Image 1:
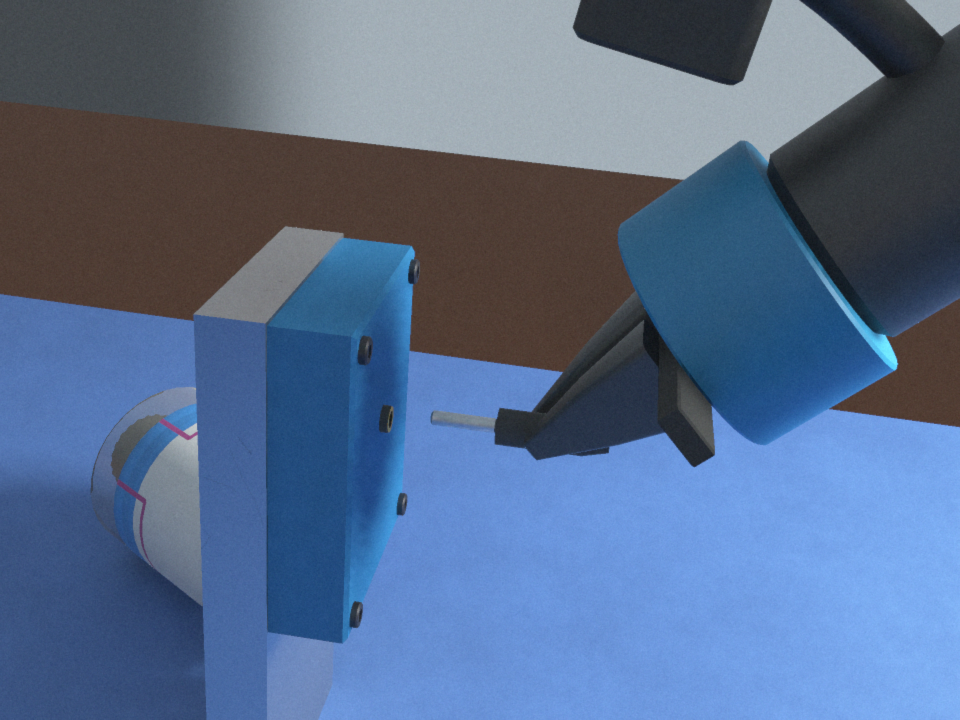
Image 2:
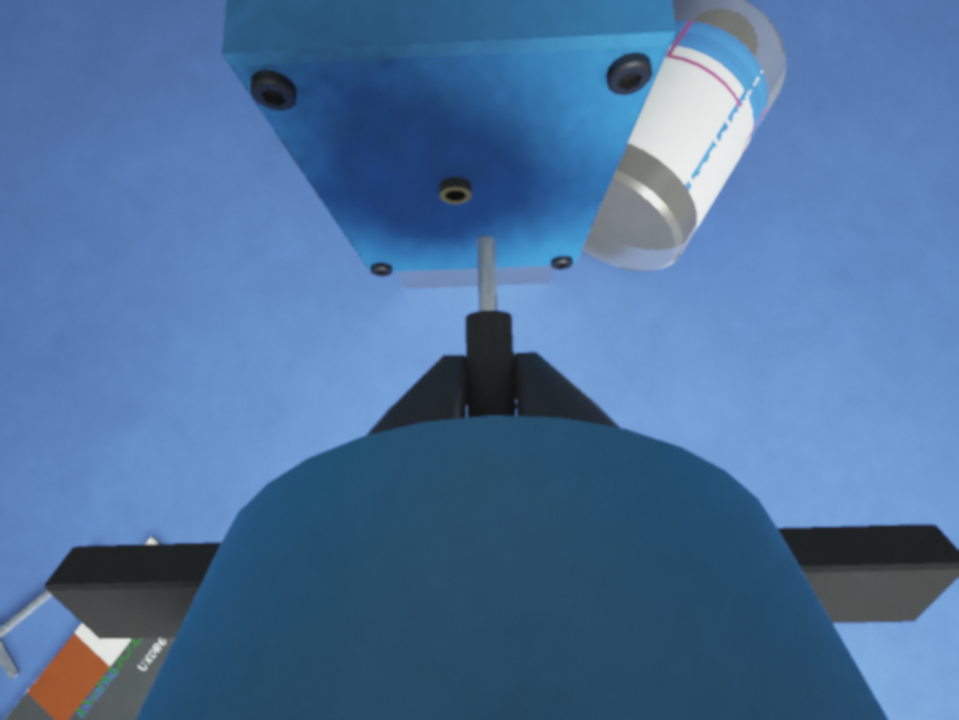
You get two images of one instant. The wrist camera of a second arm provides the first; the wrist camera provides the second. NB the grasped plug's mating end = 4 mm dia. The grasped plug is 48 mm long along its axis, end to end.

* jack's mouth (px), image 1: [390, 419]
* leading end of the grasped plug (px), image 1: [431, 417]
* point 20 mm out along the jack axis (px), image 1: [465, 429]
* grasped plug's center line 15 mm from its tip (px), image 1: [486, 424]
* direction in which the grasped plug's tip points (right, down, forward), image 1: [-0.99, -0.13, 0.11]
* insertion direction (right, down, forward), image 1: [-0.99, -0.13, 0.11]
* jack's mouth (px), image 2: [455, 195]
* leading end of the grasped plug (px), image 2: [485, 237]
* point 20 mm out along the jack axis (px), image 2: [457, 281]
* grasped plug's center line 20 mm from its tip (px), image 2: [488, 326]
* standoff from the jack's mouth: 9.8 mm
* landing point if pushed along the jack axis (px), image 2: [484, 196]
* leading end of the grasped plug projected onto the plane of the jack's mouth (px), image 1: [395, 412]
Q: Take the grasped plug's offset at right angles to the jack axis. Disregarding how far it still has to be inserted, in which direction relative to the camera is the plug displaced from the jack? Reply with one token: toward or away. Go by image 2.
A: away
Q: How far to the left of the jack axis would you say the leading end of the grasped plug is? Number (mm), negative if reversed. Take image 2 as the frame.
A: -6.4
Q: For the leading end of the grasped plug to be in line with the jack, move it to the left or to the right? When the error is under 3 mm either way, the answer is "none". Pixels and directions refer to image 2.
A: left
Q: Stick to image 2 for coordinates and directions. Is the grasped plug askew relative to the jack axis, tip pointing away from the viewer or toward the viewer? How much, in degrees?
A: 0°
